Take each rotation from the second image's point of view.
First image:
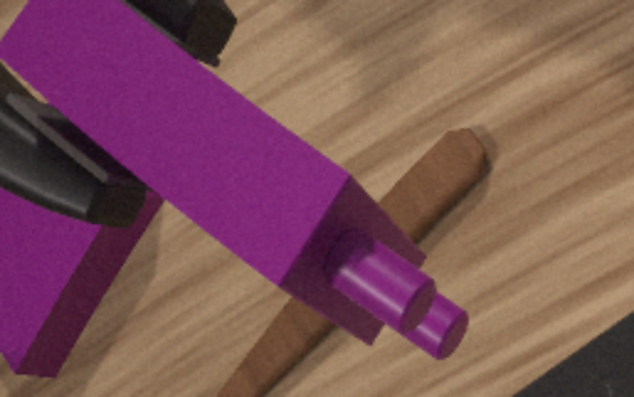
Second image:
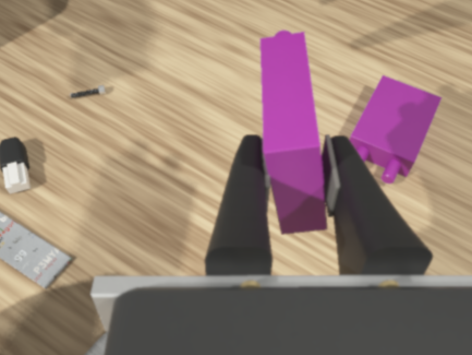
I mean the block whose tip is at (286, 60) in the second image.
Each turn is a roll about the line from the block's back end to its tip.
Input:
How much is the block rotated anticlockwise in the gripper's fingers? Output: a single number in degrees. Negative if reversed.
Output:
12
